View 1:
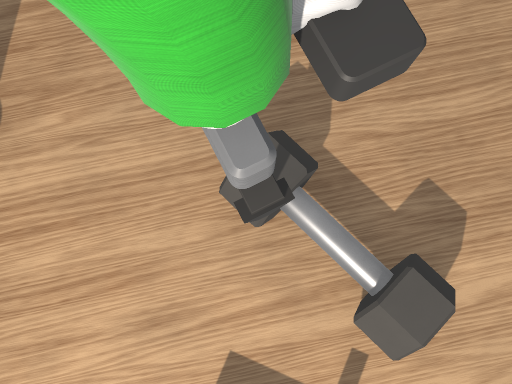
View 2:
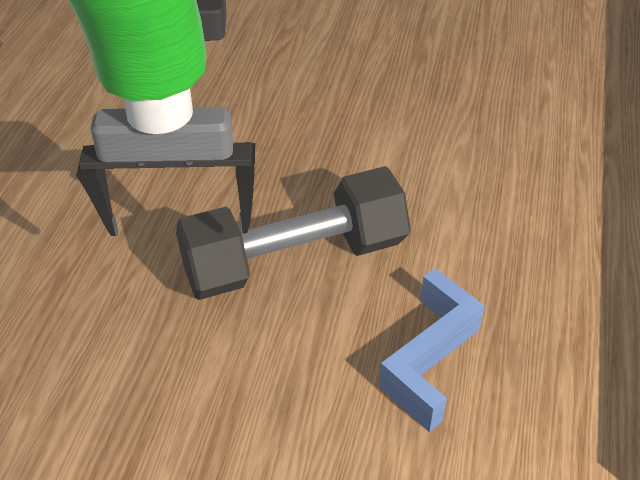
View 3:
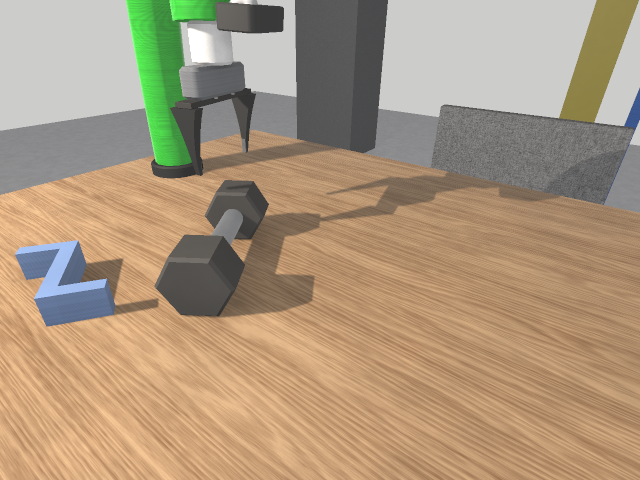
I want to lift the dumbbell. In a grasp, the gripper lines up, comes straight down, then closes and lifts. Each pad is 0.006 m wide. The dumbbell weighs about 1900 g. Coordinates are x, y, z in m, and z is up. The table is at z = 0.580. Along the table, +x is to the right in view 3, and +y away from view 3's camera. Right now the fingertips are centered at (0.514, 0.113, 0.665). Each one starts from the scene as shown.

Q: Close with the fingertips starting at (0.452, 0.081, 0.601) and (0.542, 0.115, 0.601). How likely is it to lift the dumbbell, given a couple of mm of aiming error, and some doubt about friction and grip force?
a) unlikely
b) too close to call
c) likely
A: a

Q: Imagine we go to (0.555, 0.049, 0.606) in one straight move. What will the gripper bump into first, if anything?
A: The dumbbell

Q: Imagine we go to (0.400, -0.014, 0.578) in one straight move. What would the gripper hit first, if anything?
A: The Z-shaped piece

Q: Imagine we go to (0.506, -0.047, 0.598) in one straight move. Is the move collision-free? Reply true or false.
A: false
